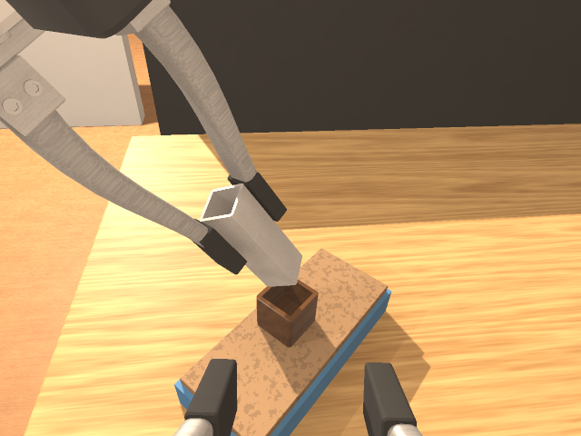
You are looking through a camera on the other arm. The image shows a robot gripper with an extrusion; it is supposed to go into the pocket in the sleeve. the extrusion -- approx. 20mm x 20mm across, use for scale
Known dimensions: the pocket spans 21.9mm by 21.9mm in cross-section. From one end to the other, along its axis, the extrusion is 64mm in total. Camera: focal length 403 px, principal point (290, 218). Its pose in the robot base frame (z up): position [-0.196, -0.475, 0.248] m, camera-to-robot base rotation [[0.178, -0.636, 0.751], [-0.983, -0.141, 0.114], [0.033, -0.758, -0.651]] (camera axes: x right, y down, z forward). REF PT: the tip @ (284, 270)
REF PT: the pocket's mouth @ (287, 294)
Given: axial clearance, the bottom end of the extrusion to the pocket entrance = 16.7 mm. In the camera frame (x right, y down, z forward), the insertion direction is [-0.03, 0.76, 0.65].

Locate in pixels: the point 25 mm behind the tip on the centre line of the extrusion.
(262, 247)

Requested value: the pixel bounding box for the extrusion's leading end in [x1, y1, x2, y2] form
[266, 254, 302, 286]

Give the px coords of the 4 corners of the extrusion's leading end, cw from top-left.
(273, 257), (302, 254), (296, 285), (266, 286)

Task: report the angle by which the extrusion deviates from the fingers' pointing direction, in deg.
0

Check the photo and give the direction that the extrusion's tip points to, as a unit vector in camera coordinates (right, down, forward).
[0.46, 0.59, 0.66]

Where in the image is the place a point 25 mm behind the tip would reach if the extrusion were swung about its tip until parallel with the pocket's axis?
(285, 239)

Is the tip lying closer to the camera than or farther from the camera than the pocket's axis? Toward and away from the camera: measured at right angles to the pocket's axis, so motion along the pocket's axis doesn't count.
farther

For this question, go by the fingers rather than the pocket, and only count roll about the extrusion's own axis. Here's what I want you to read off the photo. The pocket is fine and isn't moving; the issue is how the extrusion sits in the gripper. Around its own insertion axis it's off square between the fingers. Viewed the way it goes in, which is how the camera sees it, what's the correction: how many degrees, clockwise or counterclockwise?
28 degrees clockwise

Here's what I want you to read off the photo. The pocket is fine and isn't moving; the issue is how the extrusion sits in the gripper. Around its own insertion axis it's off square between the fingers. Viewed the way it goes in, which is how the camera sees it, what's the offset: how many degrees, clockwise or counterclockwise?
28 degrees counterclockwise

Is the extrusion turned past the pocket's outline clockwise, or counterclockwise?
counterclockwise

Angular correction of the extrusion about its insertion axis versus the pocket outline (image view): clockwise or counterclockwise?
clockwise

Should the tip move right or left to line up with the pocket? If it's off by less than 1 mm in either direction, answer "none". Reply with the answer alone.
right

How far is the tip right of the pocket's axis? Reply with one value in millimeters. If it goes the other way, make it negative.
-2

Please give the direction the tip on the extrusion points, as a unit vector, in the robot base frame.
[0.20, -0.46, -0.87]

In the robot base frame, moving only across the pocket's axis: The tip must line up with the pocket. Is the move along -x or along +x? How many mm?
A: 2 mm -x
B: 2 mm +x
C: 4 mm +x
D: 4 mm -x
D

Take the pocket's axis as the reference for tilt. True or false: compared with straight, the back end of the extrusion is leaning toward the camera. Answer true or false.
true

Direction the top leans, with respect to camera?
Toward the camera.

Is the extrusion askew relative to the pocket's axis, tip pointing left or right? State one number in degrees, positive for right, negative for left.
29

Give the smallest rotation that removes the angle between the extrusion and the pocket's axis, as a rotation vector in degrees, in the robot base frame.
[27, 12, 0]

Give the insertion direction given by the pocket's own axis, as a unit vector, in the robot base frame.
[0.00, 0.00, -1.00]

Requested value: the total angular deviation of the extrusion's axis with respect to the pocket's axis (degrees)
30
